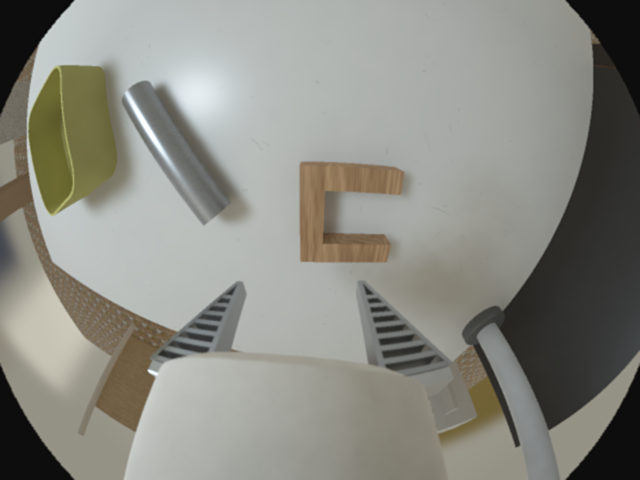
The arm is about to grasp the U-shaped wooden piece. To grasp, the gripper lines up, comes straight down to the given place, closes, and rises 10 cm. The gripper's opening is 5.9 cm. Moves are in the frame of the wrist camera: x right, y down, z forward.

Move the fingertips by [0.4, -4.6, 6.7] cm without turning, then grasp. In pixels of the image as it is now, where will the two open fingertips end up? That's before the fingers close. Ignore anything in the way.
[276, 215] and [347, 214]

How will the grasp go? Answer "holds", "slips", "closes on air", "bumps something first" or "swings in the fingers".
holds
